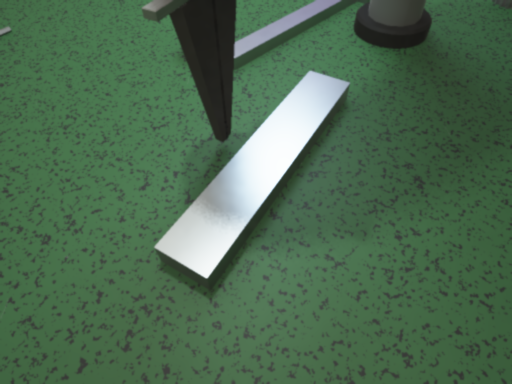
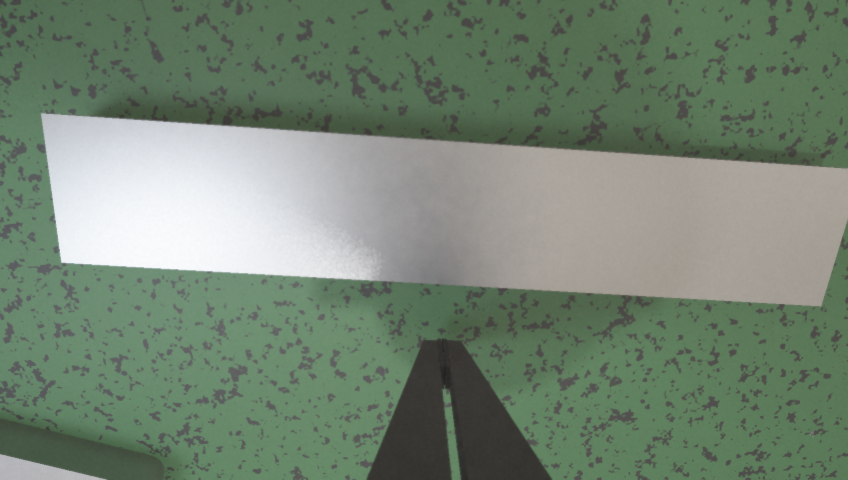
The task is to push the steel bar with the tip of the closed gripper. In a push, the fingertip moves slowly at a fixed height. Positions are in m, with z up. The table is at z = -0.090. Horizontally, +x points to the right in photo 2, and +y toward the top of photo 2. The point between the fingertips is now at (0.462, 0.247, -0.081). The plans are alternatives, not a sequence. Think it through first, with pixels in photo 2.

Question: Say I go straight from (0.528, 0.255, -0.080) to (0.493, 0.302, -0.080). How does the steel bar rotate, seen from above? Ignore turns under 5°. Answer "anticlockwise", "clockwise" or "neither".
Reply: Center of mass: (455, 210)
Path: (632, 326) to (541, 190)
Looking along the push, its line passes 0.026 m right of the center of mass.
Pushing on the right turns it counterclockwise.
Answer: anticlockwise

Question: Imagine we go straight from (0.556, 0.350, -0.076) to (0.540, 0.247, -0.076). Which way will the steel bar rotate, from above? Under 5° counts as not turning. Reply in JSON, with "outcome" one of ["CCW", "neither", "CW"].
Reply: Center of mass: (455, 210)
Path: (778, 21) to (670, 352)
Looking along the push, its line passes 0.080 m left of the center of mass.
Pushing on the left turns it clockwise.
Answer: {"outcome": "CW"}

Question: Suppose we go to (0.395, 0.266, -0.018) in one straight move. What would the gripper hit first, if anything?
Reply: Path of the gripper's tip: (441, 348) to (116, 418)
Height above the table: 0.009 m to 0.072 m
Nothing is in the way.
Answer: Nothing

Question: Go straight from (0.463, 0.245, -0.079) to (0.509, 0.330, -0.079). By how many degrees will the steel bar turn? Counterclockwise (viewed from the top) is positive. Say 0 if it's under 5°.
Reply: Center of mass: (455, 210)
Path: (444, 355) to (600, 98)
Looking along the push, its line passes 0.021 m right of the center of mass.
Pushing on the right turns it counterclockwise.
Answer: 27

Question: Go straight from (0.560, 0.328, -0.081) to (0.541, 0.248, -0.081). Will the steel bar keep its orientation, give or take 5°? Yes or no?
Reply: Center of mass: (455, 210)
Path: (763, 103) to (665, 343)
Looking along the push, its line passes 0.083 m left of the center of mass.
Pushing on the left turns it clockwise.
Answer: No
